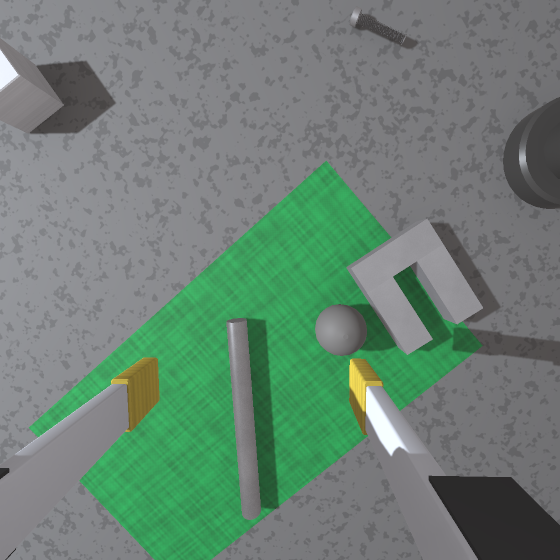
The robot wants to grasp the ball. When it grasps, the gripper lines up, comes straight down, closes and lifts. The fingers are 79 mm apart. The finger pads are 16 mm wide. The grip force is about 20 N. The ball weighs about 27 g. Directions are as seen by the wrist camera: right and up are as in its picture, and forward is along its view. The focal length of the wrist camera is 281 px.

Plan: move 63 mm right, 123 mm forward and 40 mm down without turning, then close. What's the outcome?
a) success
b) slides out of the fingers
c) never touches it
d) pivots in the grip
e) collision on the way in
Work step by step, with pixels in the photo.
Open fingertips: (295, 375) and (388, 376)
Their height above the table: 32 mm
Way in: clear.
Between the pads: nothing. They close 10 mm to the side of it.
Answer: c
